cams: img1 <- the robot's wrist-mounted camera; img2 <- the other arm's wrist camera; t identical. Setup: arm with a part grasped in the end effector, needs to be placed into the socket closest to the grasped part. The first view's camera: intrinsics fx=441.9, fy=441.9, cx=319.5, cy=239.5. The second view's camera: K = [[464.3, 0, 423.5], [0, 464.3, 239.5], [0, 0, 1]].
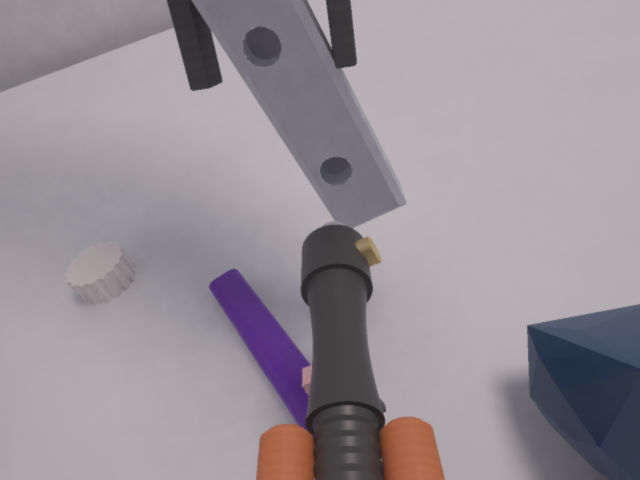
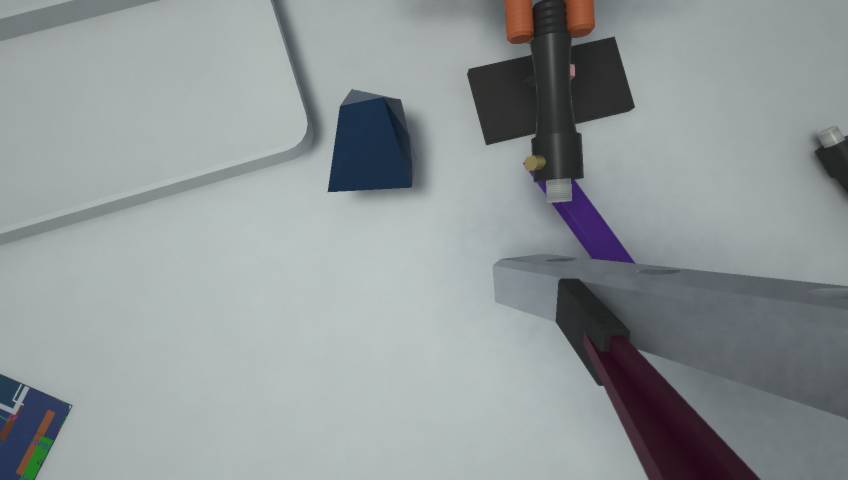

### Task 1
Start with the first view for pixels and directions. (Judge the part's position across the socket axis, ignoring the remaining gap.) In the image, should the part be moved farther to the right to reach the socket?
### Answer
Yes
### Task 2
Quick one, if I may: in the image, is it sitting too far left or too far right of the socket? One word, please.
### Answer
left
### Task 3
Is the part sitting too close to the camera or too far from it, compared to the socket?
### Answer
Too far
